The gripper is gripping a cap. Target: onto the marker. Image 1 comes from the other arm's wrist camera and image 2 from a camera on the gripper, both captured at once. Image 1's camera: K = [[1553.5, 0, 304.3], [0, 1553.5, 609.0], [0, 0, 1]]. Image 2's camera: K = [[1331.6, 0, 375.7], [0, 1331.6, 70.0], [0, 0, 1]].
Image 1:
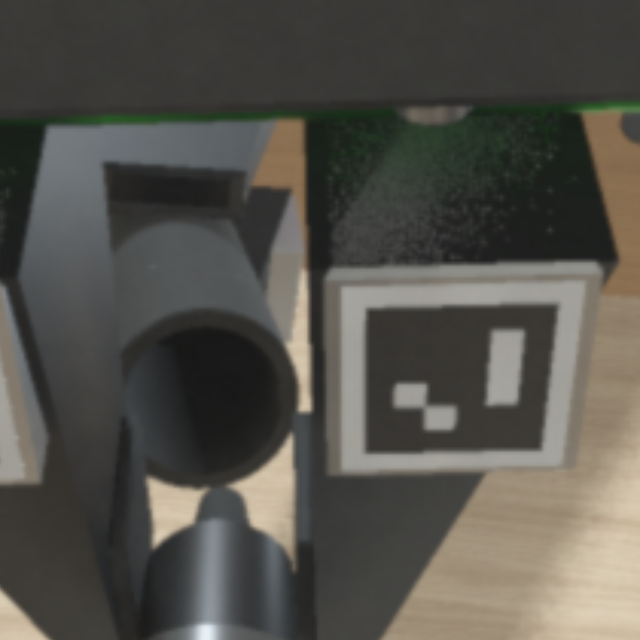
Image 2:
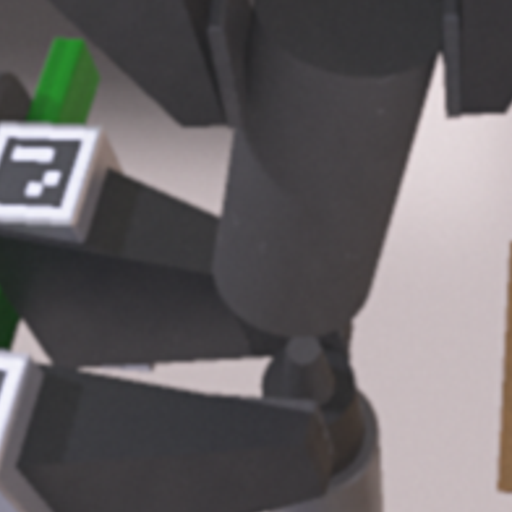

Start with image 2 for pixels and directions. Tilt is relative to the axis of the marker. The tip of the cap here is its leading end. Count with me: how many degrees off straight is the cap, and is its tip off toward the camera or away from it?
5 degrees, toward the camera.
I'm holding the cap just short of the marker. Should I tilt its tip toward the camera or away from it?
Away from the camera.
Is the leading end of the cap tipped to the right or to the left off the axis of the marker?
left
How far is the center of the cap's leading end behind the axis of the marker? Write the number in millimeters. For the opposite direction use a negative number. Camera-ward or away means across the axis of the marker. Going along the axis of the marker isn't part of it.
2
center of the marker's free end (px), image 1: (222, 505)
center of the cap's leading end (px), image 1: (203, 402)
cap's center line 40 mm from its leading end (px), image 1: (168, 280)
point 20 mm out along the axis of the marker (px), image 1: (225, 391)
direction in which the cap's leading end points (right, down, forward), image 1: [0.17, 0.50, -0.85]
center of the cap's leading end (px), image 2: (293, 271)
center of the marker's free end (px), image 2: (303, 348)
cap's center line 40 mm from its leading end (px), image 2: (342, 48)
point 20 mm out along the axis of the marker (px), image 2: (292, 275)
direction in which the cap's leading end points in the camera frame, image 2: [-0.18, 0.71, 0.68]
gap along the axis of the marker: 17 mm
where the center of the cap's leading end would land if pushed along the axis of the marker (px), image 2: (302, 333)
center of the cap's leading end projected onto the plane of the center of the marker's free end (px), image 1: (199, 502)
